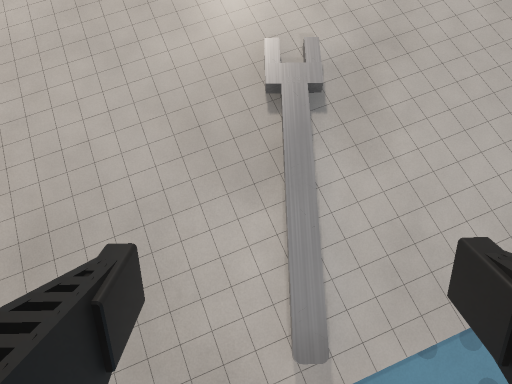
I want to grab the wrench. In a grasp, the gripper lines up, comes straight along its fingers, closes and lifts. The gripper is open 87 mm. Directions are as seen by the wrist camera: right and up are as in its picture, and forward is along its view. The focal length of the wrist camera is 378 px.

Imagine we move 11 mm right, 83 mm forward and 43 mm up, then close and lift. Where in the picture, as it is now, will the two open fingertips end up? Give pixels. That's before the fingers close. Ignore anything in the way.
(213, 152) and (388, 149)

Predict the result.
It's held firmly, and lifts cleanly.
